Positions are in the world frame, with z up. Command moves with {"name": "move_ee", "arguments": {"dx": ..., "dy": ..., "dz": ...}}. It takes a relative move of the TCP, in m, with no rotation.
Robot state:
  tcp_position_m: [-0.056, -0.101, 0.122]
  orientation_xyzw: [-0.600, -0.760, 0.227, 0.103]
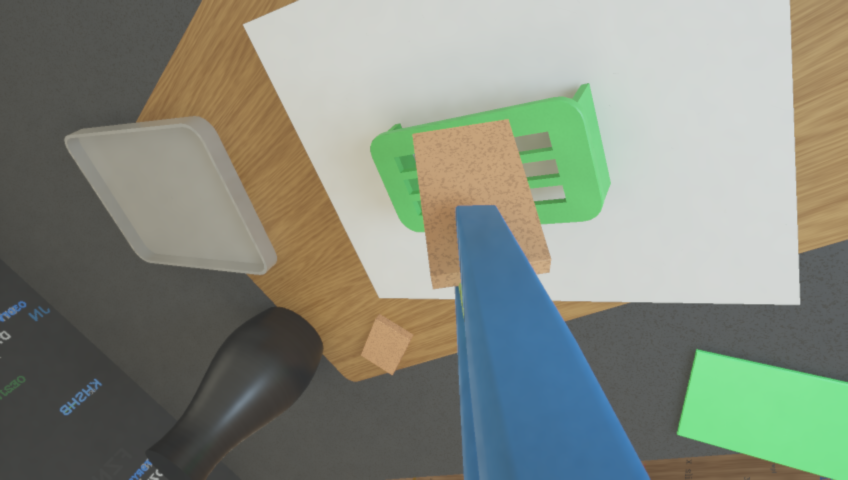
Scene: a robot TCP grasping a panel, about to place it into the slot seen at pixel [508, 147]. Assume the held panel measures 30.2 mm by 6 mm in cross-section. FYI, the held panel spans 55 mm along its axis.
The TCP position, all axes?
[-0.056, -0.101, 0.122]
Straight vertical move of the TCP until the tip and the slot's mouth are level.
{"name": "move_ee", "arguments": {"dx": 0.000, "dy": 0.000, "dz": -0.025}}
